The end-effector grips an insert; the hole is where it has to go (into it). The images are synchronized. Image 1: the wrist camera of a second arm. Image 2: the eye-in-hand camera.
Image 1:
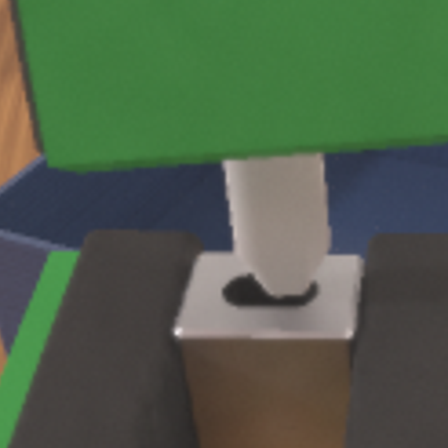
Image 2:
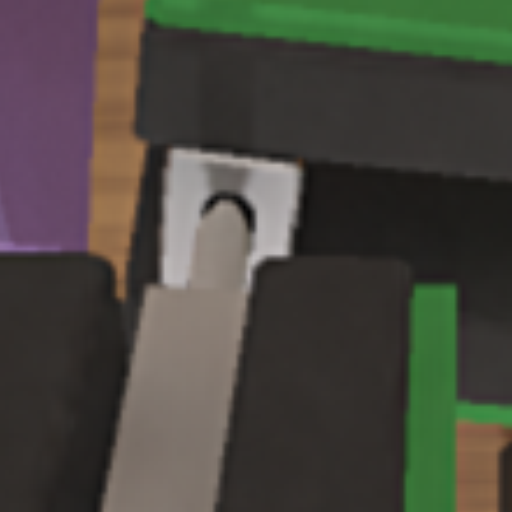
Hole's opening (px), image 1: [270, 290]
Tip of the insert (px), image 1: [287, 288]
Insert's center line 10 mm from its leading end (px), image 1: [275, 176]
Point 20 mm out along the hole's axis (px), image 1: [244, 52]
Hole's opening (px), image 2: [227, 230]
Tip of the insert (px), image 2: [227, 218]
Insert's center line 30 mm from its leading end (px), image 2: [183, 500]
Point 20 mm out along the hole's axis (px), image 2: [196, 406]
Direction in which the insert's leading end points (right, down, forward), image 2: [-0.01, -0.56, 0.83]
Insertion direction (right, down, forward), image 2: [0.00, -0.56, 0.83]
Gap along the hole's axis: 0 mm
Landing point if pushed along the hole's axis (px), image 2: [227, 216]
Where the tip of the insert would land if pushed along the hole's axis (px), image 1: [287, 290]
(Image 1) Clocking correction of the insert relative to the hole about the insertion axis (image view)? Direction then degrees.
CW 5 deg
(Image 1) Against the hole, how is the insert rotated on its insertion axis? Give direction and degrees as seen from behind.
Anticlockwise 5°
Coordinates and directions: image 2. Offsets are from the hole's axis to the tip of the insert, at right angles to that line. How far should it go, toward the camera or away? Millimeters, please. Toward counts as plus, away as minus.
-1 mm
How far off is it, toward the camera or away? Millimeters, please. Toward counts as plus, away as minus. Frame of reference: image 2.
+1 mm
